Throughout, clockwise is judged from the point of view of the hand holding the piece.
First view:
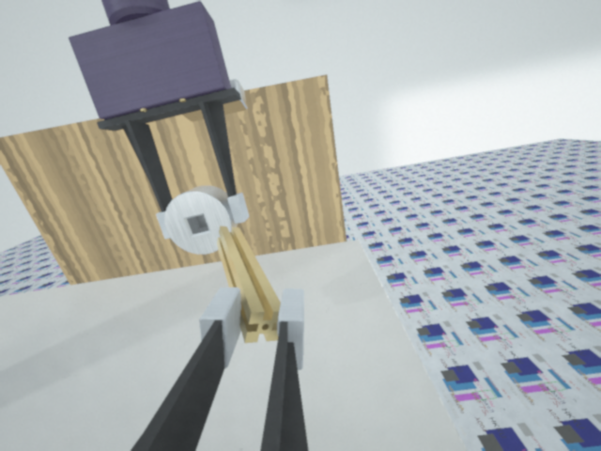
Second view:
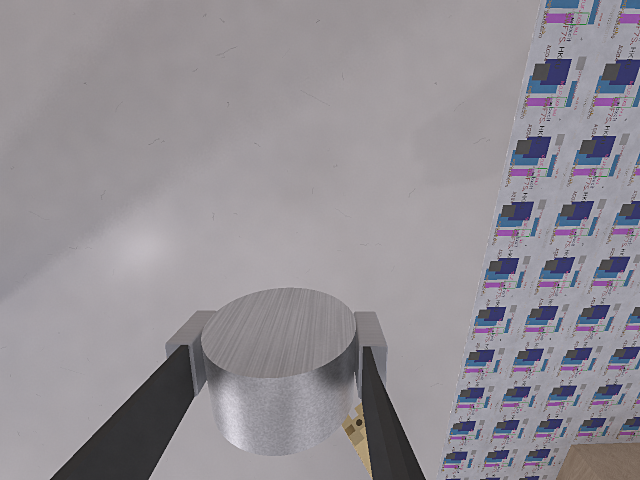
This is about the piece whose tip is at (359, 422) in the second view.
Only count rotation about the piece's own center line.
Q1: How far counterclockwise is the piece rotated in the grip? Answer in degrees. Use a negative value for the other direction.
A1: -13.8

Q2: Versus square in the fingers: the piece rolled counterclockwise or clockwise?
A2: clockwise
